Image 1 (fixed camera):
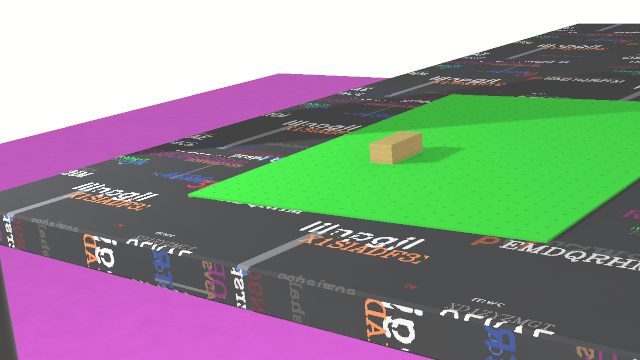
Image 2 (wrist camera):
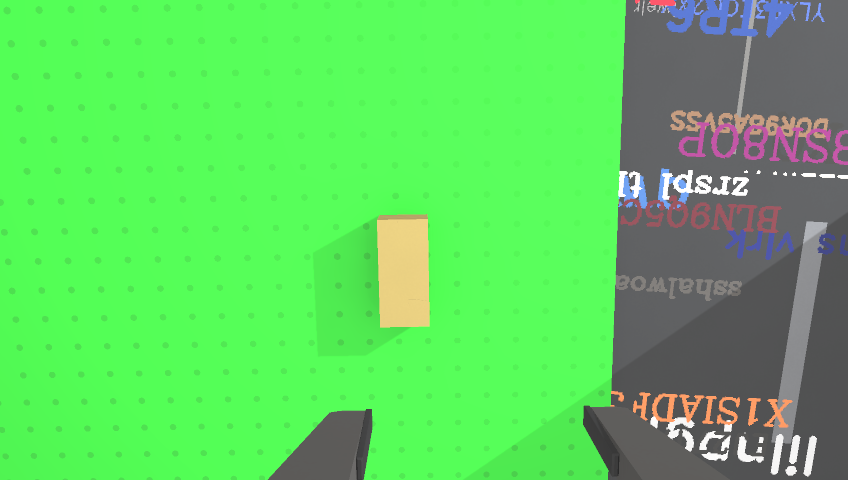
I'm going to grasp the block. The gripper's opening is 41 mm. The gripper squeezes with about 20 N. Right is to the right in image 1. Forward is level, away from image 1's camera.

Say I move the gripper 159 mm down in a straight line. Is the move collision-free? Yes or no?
No
